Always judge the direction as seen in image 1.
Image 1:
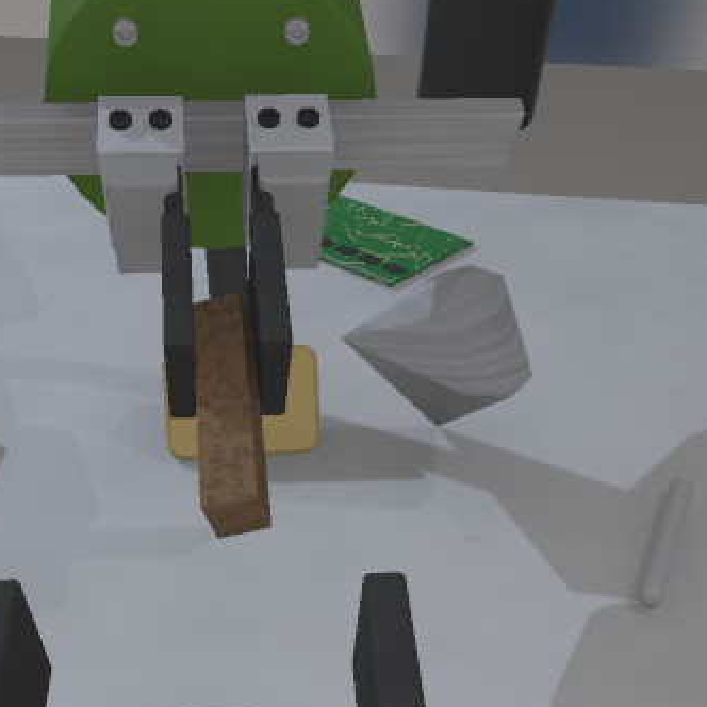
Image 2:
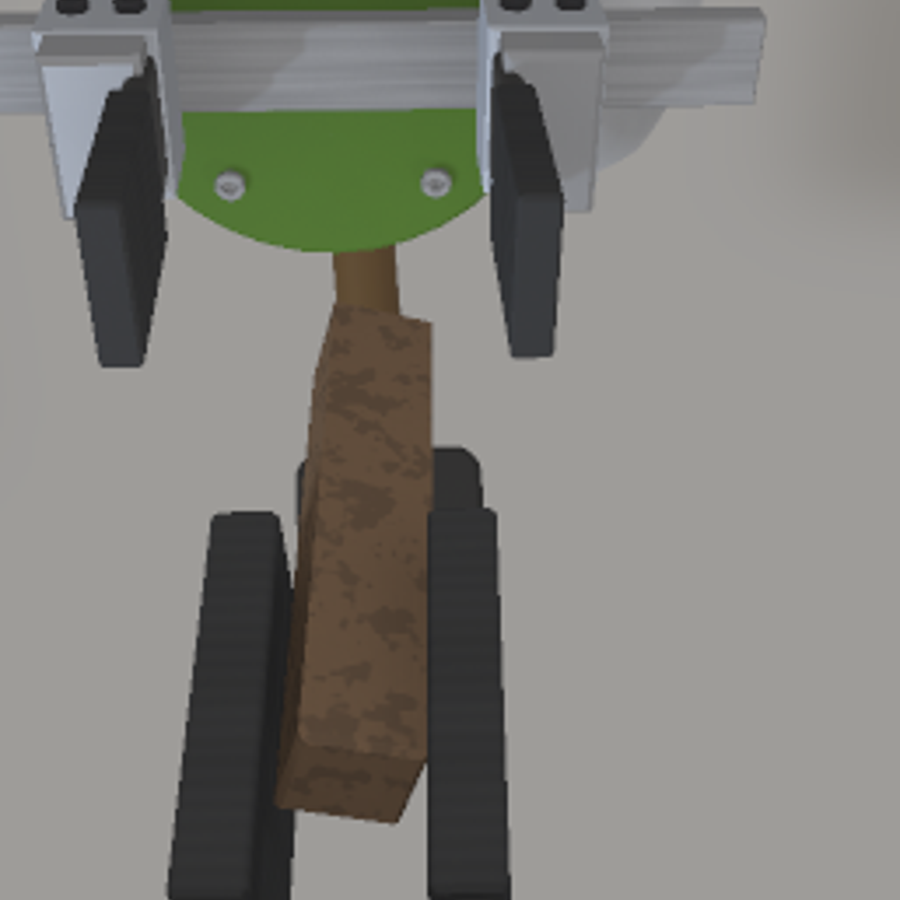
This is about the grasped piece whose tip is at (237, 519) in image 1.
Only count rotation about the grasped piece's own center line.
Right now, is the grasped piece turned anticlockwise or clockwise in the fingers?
Anticlockwise
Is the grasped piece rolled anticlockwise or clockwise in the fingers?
Anticlockwise
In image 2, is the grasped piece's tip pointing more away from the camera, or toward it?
Away
